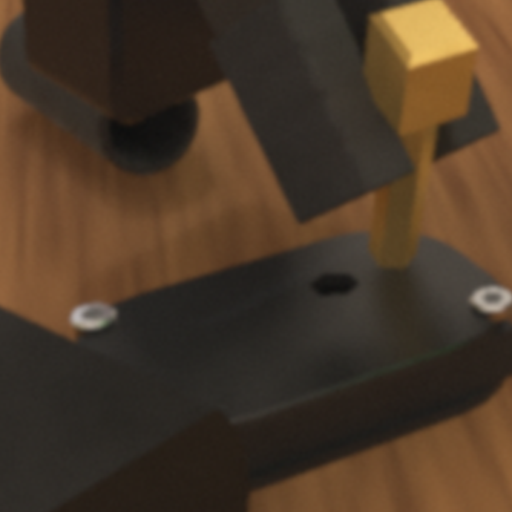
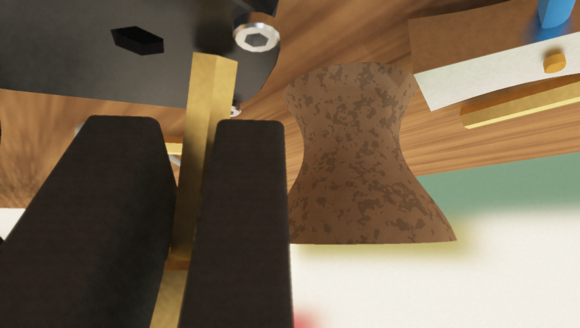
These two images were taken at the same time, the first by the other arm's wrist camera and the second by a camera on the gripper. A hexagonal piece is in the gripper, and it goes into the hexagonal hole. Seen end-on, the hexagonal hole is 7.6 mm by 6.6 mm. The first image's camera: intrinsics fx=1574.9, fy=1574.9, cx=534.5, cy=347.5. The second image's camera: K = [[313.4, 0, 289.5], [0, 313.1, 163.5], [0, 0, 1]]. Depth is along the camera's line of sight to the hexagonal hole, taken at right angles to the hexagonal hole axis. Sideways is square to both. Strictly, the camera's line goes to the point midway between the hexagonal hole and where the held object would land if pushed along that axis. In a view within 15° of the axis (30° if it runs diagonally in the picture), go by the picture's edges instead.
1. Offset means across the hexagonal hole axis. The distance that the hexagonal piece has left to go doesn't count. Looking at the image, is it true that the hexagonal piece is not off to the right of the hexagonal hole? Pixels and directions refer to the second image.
No

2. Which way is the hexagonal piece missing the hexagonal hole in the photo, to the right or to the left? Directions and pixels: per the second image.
It's missing it to the right.

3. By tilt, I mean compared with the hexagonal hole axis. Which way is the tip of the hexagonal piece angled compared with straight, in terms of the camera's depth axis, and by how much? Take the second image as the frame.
Toward the camera, 23°

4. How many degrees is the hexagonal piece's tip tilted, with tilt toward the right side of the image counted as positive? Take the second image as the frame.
3°
